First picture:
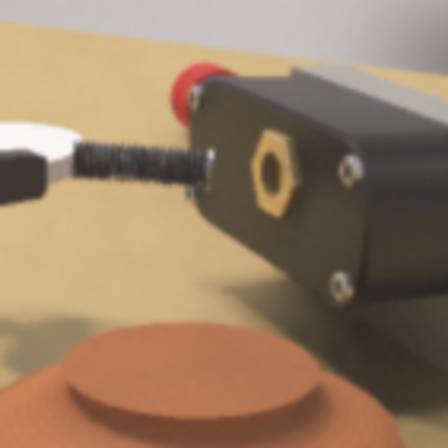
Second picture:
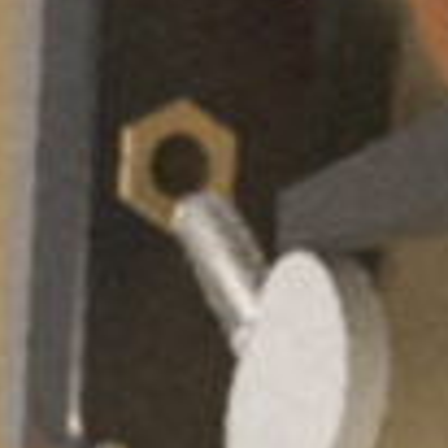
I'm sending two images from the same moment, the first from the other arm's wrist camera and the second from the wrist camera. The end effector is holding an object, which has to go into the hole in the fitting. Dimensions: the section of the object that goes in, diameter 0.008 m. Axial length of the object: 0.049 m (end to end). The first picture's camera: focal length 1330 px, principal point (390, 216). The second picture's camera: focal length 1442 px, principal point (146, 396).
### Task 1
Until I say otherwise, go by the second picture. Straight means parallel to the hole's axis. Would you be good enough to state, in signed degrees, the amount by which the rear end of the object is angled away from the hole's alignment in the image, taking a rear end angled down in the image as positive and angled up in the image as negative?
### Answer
+28°

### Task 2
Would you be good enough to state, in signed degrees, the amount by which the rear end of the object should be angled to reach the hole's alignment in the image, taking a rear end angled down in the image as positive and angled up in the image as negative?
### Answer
-28°

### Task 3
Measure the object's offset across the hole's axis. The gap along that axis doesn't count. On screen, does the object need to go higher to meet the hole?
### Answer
Yes

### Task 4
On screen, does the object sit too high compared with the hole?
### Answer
No
